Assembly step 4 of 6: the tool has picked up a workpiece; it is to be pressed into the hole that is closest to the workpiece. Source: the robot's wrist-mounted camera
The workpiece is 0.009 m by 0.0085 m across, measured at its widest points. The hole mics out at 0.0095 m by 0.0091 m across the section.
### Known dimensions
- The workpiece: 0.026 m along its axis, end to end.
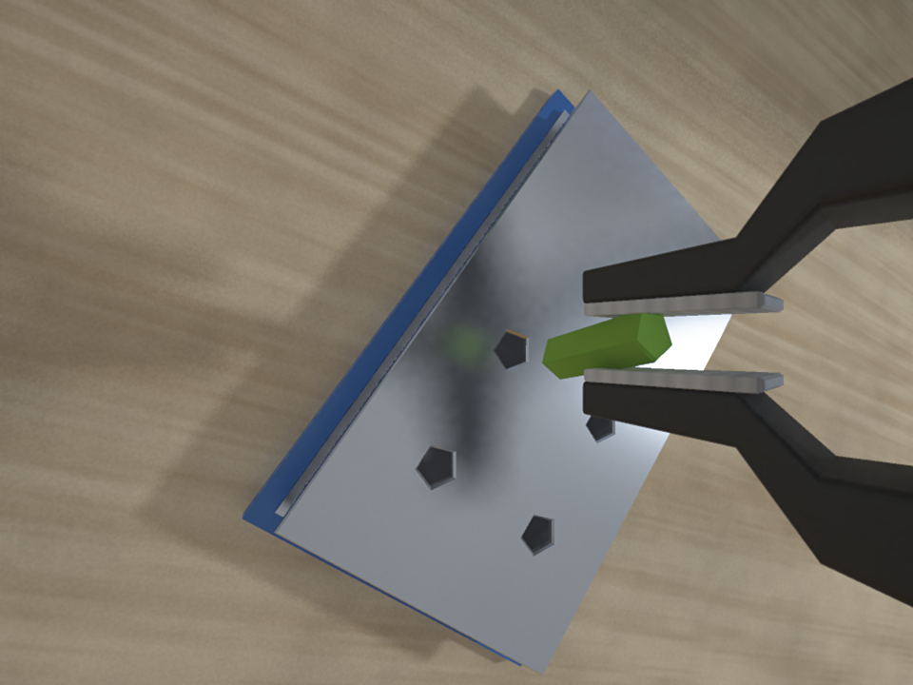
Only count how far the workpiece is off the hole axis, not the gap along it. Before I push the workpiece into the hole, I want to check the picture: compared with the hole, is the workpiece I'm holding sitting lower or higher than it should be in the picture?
lower
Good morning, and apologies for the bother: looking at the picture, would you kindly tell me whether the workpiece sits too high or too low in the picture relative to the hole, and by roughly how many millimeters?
Too low, by 1.3 mm
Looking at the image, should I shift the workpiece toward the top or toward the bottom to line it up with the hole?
Shift it toward the top of the image.
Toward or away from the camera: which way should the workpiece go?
Toward the camera
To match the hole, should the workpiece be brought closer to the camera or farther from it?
Closer
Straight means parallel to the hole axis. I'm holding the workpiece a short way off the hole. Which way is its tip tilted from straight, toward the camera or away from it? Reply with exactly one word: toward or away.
toward
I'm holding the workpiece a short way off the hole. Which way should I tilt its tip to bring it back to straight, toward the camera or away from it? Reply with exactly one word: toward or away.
away
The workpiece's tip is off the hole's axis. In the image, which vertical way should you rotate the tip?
Up
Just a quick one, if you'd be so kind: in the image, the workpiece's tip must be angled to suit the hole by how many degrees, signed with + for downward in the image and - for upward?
-11°
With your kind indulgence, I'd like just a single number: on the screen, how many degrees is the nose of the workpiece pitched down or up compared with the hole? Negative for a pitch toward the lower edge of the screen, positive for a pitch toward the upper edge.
-11°
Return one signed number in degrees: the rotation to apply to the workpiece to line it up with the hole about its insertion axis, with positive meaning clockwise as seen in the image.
14
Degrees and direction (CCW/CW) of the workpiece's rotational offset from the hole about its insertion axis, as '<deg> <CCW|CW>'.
14 CCW
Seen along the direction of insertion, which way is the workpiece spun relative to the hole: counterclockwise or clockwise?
It's spun counterclockwise.
